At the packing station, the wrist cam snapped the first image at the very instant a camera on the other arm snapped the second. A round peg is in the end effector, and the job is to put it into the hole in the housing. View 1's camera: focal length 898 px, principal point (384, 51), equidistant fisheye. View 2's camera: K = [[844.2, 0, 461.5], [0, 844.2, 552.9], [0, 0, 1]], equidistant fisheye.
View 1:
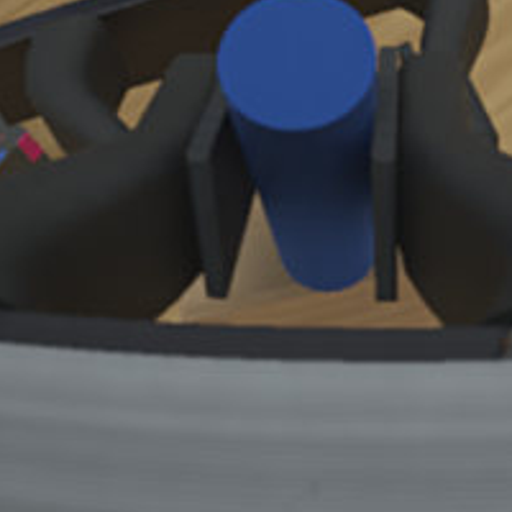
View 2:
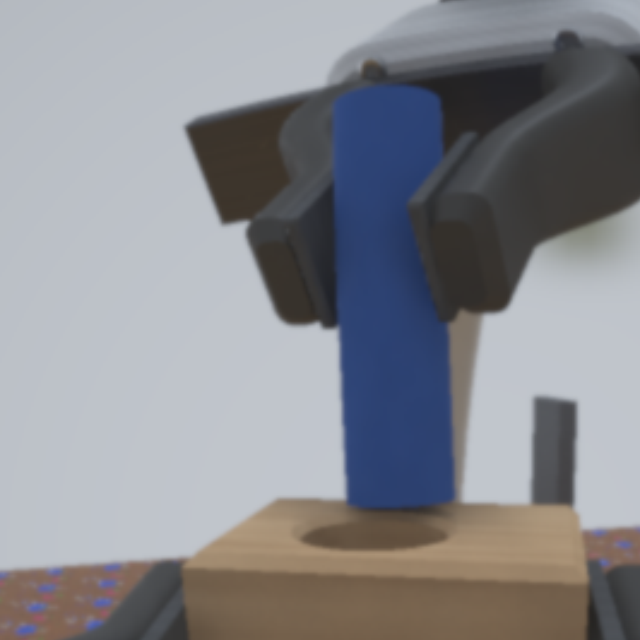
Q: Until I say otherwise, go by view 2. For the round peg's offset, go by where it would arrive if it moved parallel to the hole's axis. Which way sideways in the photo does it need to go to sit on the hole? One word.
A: left
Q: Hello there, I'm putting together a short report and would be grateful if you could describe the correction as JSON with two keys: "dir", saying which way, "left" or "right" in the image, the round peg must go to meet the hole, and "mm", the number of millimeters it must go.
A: {"dir": "left", "mm": 3}
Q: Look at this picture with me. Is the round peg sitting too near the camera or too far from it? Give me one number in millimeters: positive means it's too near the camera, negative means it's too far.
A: -11 mm
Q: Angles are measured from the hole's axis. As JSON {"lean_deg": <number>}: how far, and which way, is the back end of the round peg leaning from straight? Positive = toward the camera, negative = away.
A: {"lean_deg": -6}
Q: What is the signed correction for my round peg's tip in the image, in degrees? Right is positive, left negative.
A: -2°
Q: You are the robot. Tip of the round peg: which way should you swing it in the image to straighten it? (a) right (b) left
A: b
